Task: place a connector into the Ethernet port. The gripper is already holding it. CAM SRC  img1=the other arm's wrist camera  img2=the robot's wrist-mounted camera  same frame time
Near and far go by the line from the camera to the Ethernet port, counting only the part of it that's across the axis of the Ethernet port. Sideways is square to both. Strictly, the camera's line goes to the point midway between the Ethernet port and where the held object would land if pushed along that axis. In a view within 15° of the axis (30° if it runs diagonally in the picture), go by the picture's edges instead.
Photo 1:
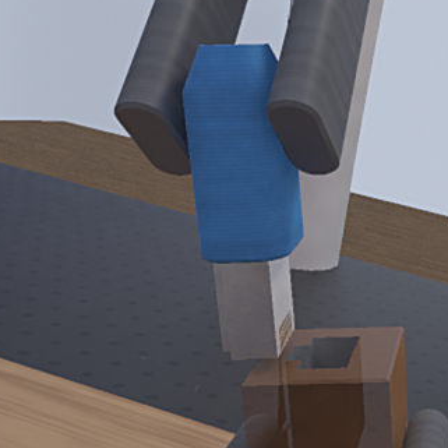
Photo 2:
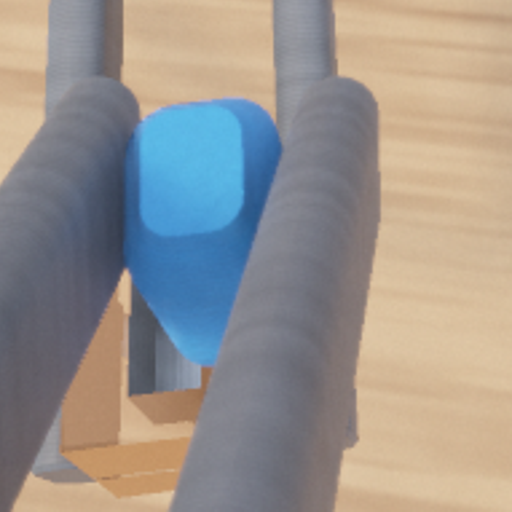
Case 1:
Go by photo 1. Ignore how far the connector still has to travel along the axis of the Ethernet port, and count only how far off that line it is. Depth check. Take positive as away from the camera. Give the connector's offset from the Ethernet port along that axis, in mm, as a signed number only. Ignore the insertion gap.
+3
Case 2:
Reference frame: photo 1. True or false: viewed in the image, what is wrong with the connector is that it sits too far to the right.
False
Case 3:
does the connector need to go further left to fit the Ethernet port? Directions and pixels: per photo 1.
no
